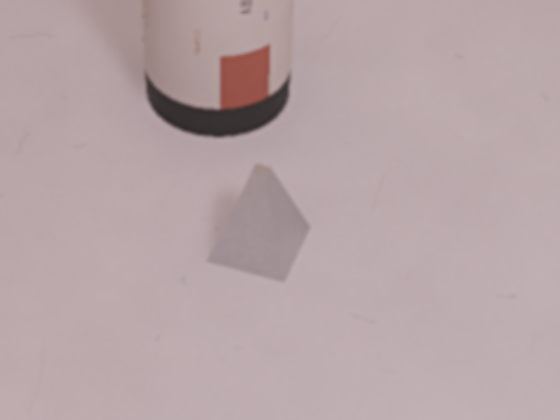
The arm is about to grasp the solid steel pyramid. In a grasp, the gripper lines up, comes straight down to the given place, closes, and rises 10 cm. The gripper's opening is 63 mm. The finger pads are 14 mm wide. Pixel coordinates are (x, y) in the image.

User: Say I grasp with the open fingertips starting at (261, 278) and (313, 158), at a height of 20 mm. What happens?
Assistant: It's held firmly, and lifts cleanly.
